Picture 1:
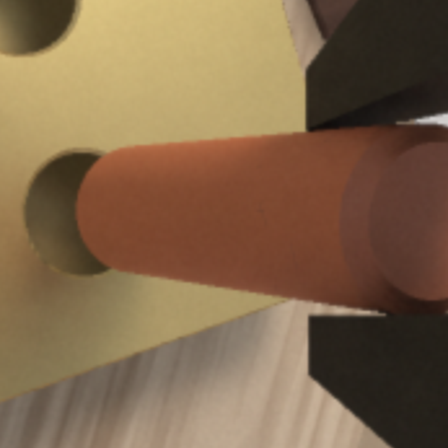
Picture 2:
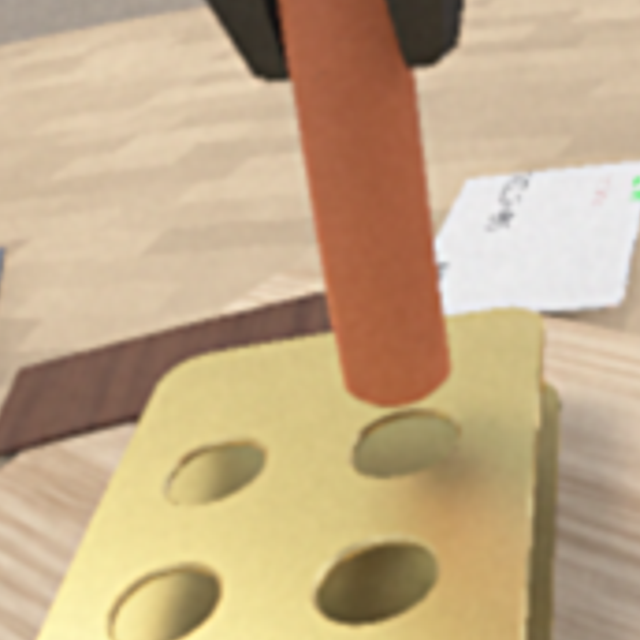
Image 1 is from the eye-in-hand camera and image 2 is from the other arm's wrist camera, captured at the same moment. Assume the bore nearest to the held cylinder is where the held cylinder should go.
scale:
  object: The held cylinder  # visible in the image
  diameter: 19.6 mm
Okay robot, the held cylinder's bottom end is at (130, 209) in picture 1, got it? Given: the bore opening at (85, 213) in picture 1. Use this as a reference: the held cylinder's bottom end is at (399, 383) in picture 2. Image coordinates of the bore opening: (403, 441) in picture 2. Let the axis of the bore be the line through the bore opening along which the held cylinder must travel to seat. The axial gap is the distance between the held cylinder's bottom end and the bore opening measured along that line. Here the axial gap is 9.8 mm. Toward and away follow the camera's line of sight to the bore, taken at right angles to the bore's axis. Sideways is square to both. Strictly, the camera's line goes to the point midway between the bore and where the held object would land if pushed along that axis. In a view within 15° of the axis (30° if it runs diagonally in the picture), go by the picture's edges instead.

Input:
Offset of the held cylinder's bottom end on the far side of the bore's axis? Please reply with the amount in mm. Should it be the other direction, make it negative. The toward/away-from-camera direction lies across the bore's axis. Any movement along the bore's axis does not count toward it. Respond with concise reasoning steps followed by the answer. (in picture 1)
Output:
Picture 1: tip at (130, 209), bore at (85, 213)
Picture 2: tip at (399, 383), bore at (403, 441)
Let g be the gap along the axis, d the offset away from picture 1's camera, and s the offset downward in picture 1
s ≈ 1.0 mm
In picture 1 it looks 7.0 mm out along the axis: 0.35 g + 0.94 d - 0.01 s = 7.0
In picture 2 it looks 10.1 mm out along the axis: 0.85 g + 0.49 d - 0.19 s = 10.1
Solving: g = 9.9 mm, d = 3.8 mm
=> 3.8
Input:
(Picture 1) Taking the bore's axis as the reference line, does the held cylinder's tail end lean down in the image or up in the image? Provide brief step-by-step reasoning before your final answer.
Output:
Tip at (130, 209)
50 mm back along its center line: (293, 216)
If it were straight, that would be at (288, 174)
The difference has a component of 41.4 px down in the image
At about 8.46 px/mm, that's 41.4 / 8.46 = 4.9 mm
Its tail end leans asin(4.9 / 50) = 6° that way, so its tip points up in the image
=> Down
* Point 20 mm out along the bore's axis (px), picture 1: (131, 203)
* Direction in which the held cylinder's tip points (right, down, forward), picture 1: [-0.34, -0.09, 0.94]
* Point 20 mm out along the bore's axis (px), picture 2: (375, 345)
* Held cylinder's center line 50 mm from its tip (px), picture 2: (358, 114)
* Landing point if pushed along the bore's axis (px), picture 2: (412, 428)
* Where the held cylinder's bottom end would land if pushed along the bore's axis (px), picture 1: (108, 214)
